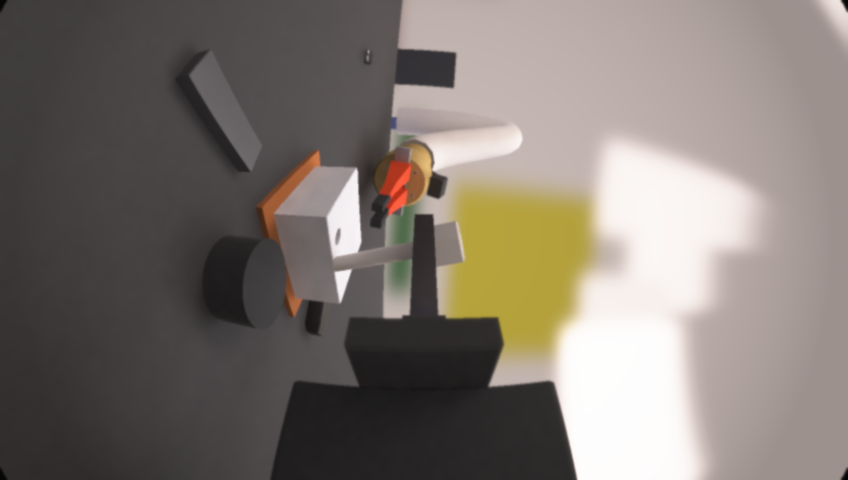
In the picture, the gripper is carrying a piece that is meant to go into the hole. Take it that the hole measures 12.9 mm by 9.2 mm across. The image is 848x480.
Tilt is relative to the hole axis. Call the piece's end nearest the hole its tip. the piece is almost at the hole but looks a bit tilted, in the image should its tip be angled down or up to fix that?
its tip should be angled up.
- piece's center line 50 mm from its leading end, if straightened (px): (423, 271)
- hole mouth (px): (338, 236)
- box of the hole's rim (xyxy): [335, 227, 341, 245]
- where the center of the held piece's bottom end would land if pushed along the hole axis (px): (334, 263)
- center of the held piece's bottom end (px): (336, 264)
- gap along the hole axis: 1 mm

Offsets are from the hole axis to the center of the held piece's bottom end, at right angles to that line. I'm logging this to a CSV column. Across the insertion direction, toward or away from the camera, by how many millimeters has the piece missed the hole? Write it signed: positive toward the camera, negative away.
4

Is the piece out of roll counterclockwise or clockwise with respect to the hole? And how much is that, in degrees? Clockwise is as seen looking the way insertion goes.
0 degrees

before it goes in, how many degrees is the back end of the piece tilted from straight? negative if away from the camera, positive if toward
+10°

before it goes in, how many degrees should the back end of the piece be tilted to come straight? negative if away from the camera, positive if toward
-10°
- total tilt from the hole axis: 17 degrees
